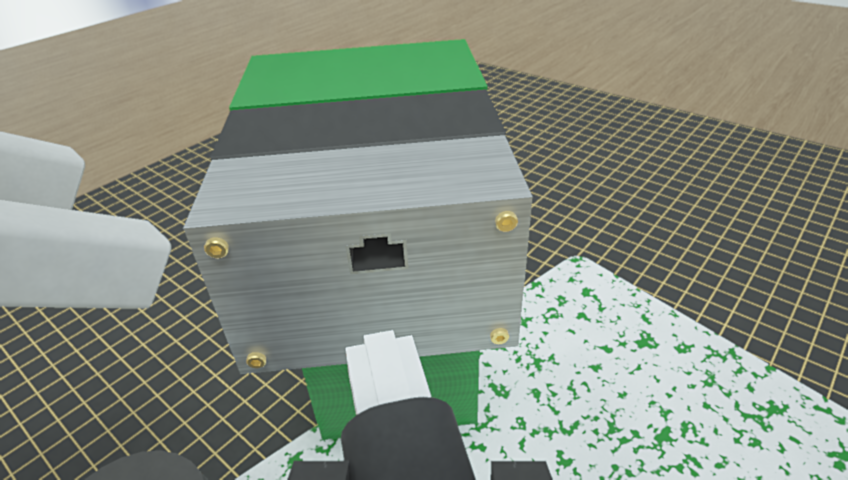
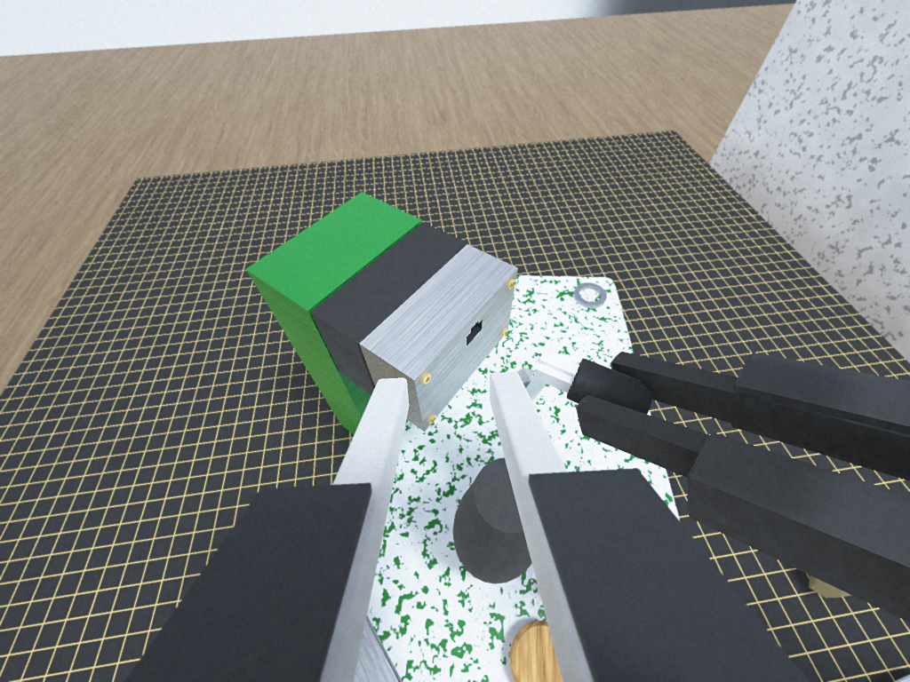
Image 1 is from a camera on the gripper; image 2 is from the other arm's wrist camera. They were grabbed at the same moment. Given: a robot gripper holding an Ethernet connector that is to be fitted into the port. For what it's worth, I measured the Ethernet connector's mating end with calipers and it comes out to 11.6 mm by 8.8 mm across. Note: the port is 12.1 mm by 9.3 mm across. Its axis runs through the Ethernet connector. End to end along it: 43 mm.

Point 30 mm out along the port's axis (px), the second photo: (533, 366)
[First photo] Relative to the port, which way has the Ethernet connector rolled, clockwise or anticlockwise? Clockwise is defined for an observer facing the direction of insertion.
Clockwise
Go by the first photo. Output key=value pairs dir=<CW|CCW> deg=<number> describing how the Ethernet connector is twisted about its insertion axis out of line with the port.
dir=CW deg=3
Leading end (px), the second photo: (538, 362)
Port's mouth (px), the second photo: (474, 332)
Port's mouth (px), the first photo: (377, 257)
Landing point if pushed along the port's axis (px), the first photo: (375, 242)
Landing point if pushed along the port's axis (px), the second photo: (474, 326)
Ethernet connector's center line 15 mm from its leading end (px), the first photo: (397, 426)
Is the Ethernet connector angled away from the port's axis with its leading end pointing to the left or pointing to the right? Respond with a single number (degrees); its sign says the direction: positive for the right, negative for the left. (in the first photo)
-9
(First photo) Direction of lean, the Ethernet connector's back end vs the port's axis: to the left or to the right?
Right
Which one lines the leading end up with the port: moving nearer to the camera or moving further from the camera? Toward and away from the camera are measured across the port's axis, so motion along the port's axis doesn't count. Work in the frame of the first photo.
Further
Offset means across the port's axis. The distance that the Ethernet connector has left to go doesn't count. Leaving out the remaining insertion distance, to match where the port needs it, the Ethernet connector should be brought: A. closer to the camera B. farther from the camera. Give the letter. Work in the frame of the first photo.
B
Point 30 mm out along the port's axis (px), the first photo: (382, 360)
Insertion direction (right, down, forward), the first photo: [-0.09, -0.61, 0.79]
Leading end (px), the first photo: (379, 353)
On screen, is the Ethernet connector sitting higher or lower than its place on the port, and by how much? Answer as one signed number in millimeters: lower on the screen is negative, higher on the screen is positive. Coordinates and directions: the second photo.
+2.3 mm
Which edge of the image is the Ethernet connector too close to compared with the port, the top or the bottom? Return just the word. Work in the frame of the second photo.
top
